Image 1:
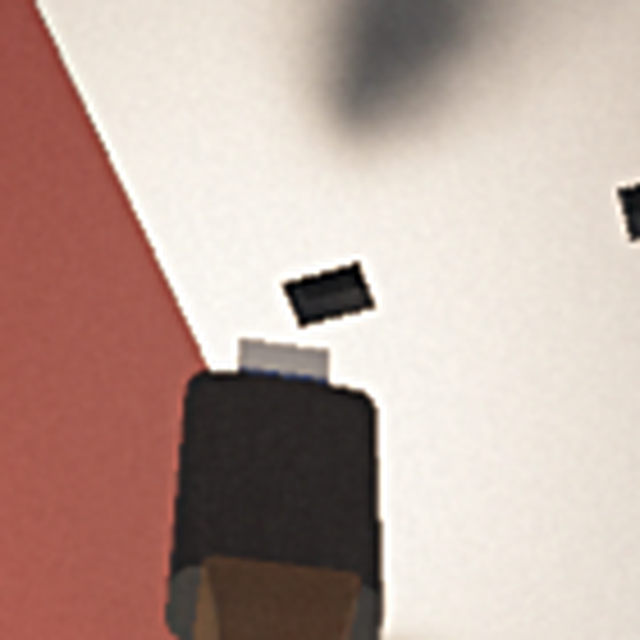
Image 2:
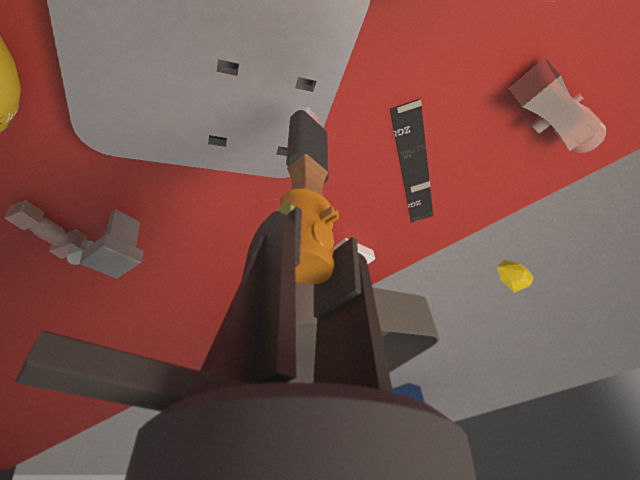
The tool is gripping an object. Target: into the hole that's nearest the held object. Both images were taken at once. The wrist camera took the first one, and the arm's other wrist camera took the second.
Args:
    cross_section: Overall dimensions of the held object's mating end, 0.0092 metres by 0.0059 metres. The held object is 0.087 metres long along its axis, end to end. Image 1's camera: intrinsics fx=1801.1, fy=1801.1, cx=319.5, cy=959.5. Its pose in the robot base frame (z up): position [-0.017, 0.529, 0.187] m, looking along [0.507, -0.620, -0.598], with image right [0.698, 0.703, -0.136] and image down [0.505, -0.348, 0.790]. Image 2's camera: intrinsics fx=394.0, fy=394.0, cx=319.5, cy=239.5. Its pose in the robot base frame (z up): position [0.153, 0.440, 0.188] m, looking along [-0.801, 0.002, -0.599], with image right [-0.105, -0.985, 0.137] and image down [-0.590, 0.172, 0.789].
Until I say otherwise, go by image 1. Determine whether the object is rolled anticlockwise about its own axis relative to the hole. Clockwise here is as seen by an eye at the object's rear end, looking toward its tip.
No
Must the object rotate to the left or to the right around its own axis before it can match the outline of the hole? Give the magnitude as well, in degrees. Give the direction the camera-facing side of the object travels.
30° left
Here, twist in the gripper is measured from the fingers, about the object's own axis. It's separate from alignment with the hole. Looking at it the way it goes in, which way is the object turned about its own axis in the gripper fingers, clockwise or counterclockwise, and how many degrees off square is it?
9° clockwise
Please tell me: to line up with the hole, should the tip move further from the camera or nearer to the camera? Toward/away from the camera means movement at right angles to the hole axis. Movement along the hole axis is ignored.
Further
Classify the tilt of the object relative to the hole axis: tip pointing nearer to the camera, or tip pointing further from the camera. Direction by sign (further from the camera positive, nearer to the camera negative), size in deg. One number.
4
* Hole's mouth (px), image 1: (328, 295)
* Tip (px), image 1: (281, 367)
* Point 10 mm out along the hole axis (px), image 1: (315, 350)
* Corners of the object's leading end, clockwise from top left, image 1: (241, 336), (328, 348), (320, 397), (234, 385)
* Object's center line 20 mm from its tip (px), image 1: (278, 487)
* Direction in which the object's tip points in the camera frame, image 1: [0.00, -0.77, 0.64]
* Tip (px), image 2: (309, 116)
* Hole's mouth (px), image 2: (305, 84)
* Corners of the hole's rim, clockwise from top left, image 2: (298, 76), (316, 80), (313, 92), (294, 88)
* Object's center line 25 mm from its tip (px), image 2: (308, 149)
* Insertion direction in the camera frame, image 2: [-0.14, -0.79, 0.60]
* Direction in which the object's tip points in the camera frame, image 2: [0.00, -0.77, 0.64]
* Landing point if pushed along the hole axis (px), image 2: (304, 93)
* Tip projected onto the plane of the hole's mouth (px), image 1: (308, 260)
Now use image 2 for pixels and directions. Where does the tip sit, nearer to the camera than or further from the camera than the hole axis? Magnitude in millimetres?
4 mm further
